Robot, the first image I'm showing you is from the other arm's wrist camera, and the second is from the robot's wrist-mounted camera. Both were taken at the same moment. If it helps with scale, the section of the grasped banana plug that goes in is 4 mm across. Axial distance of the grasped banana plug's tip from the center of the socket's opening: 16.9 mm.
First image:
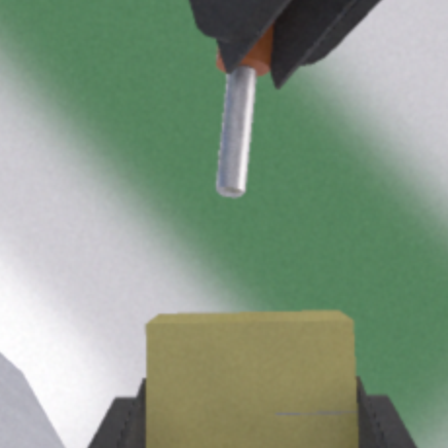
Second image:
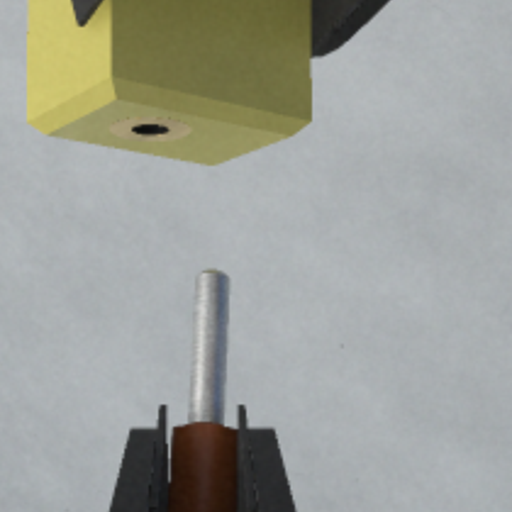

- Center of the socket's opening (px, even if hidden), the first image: [270, 321]
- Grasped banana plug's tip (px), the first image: [229, 194]
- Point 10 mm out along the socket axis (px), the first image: [268, 251]
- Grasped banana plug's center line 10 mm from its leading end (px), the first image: [237, 123]
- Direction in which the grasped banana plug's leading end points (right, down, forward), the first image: [-0.09, 0.99, -0.08]
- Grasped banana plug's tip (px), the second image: [212, 273]
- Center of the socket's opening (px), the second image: [150, 129]
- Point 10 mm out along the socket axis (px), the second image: [150, 215]
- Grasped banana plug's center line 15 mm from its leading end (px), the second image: [207, 404]
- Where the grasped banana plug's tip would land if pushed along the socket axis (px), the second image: [212, 127]
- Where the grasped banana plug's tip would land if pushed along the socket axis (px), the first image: [232, 315]

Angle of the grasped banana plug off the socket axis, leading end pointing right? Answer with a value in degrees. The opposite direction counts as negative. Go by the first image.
-7

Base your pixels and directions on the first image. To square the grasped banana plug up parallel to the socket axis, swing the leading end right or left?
Right

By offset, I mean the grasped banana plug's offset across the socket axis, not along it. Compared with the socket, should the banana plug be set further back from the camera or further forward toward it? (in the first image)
Further back

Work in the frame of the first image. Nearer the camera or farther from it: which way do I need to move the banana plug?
Farther from it.

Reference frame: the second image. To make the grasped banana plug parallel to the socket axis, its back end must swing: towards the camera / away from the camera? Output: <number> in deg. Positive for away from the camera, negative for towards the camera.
8

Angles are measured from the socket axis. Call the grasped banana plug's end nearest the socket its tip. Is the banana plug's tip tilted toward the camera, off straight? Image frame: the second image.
No.
